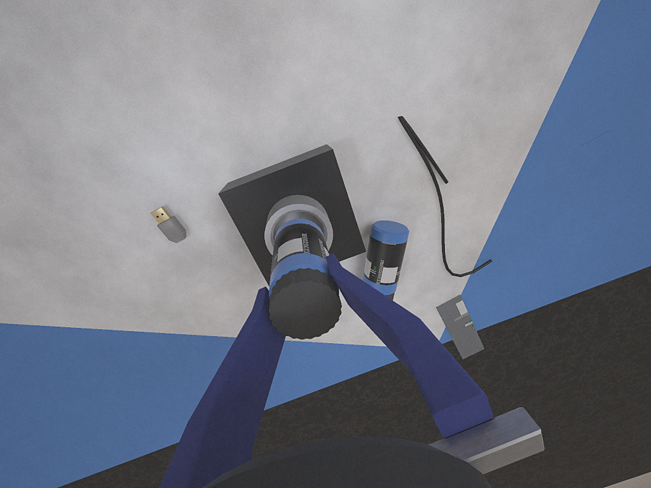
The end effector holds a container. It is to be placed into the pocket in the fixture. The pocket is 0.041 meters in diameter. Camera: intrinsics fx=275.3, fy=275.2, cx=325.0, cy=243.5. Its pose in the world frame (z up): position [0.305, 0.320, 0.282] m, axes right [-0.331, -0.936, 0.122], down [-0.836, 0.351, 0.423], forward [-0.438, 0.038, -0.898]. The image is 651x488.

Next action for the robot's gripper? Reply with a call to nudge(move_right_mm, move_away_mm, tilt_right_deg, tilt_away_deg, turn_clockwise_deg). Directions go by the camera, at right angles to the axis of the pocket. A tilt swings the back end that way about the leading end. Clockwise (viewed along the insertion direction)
nudge(0.1, 0.2, 0, 0, 0)
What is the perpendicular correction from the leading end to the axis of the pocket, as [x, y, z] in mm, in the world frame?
[-0.2, 0.0, 0.0]
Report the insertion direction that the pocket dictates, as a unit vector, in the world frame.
[0.00, 0.00, -1.00]
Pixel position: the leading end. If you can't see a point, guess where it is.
[299, 241]
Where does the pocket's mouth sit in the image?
[299, 236]
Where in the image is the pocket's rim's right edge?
[324, 234]
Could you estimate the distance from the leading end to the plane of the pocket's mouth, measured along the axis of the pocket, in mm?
9 mm
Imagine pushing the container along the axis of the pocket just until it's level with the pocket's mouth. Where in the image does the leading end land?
[299, 236]
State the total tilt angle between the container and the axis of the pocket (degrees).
0.0 deg
